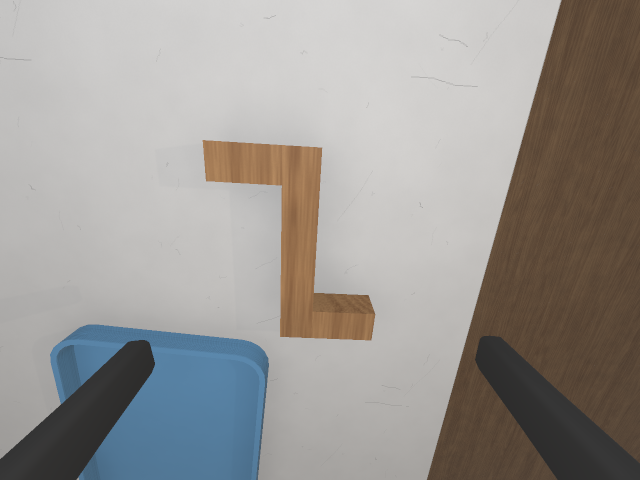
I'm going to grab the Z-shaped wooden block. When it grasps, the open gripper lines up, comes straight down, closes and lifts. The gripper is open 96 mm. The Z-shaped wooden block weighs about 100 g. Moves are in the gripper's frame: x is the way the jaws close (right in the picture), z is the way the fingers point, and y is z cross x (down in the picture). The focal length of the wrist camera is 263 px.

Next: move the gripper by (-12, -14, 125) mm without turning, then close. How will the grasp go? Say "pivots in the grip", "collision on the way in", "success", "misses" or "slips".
success
